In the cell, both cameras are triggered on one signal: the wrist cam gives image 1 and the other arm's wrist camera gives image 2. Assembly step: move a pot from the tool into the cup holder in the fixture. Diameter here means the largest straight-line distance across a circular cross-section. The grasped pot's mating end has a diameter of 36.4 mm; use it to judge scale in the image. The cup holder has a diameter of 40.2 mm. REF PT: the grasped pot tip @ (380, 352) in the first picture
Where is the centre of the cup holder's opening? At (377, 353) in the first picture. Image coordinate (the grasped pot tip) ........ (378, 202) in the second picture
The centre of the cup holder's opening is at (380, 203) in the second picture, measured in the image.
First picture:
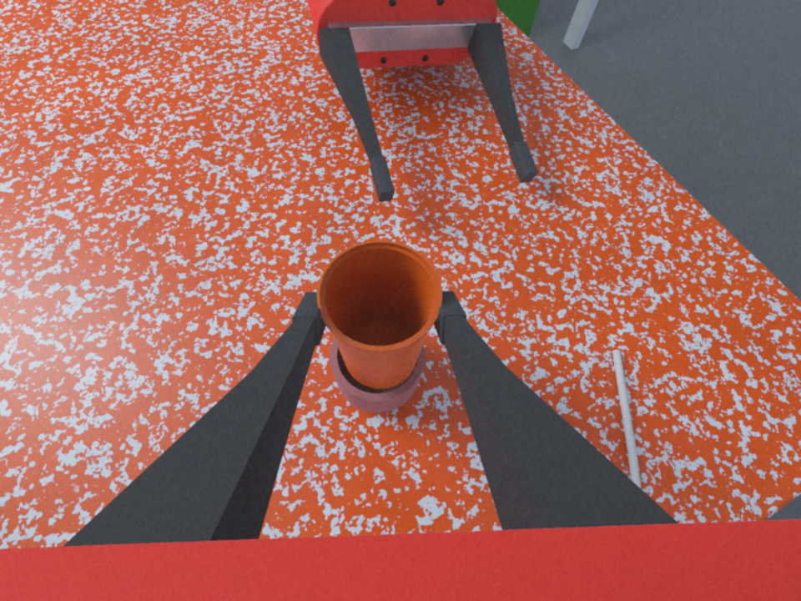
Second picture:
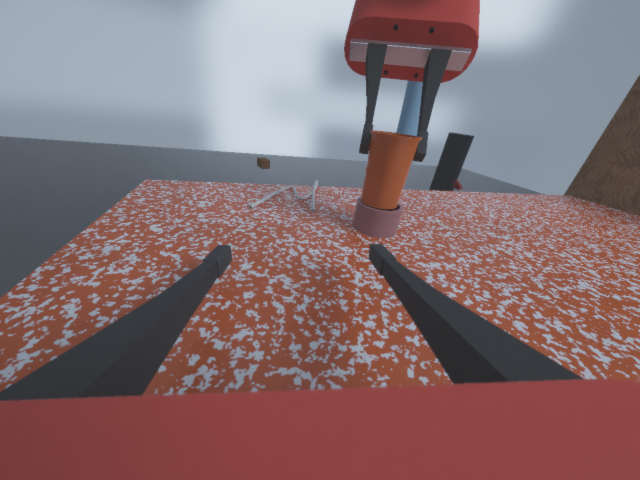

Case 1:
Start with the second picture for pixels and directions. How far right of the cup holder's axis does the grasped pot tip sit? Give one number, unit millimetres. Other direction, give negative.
-1.5
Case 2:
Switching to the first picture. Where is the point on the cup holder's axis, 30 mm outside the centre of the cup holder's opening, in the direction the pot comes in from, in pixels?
(377, 329)
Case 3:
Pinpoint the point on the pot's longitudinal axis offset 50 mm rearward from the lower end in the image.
(380, 308)
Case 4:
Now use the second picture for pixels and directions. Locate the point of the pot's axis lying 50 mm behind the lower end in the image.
(391, 150)
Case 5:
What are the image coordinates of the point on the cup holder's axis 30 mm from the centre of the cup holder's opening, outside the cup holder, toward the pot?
(387, 173)
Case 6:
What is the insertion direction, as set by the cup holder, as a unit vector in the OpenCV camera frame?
[-0.11, 0.86, 0.50]
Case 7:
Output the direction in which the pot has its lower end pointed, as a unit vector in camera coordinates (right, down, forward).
[-0.11, 0.86, 0.50]
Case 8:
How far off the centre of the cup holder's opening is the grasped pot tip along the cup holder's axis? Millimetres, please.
0.7 mm
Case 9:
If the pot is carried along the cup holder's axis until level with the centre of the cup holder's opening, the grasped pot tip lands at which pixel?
(378, 203)
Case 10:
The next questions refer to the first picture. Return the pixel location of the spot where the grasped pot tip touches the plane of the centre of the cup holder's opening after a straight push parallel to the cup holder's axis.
(380, 352)
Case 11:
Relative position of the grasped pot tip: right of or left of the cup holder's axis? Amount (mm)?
right, 1.5 mm
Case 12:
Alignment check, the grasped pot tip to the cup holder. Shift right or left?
left
